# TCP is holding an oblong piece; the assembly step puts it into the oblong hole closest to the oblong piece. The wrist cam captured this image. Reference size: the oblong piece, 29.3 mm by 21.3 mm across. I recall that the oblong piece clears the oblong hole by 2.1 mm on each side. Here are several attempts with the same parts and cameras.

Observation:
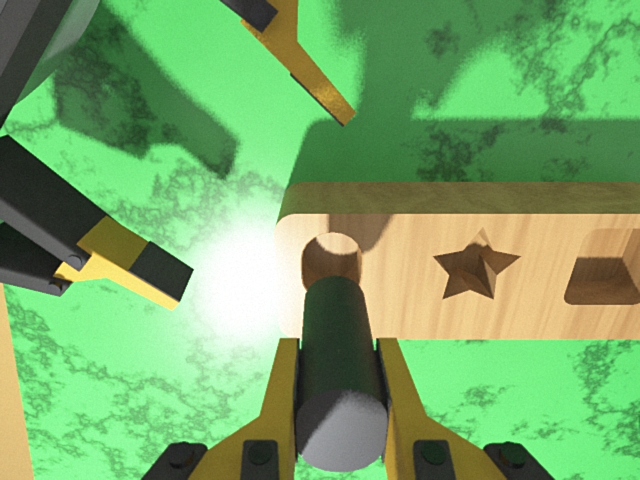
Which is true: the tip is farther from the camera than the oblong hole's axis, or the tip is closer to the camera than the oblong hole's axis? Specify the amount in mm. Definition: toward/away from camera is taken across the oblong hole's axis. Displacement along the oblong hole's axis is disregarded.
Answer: 0.0 mm
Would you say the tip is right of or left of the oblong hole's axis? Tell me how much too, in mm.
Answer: 0.0 mm
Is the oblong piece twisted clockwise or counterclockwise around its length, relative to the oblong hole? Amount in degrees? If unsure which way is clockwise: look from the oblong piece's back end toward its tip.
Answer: 0°
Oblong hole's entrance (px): [331, 268]

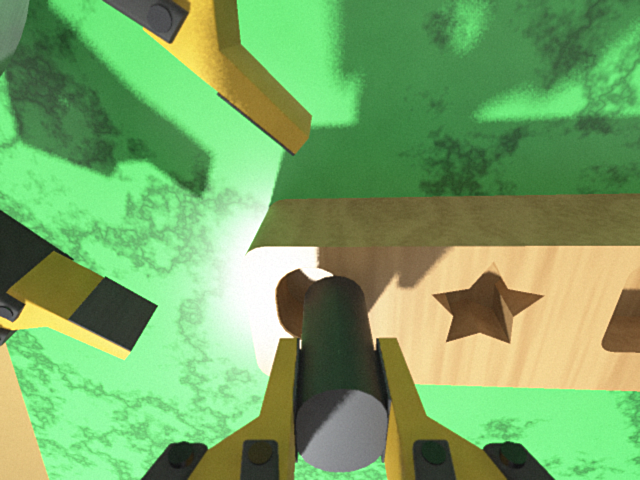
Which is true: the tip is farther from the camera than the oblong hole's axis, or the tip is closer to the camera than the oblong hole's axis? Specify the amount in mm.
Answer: 2.0 mm closer
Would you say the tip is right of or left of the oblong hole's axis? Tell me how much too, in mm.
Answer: 8.3 mm right
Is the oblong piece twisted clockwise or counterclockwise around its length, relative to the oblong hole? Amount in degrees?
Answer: 3° clockwise
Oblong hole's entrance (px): [311, 307]
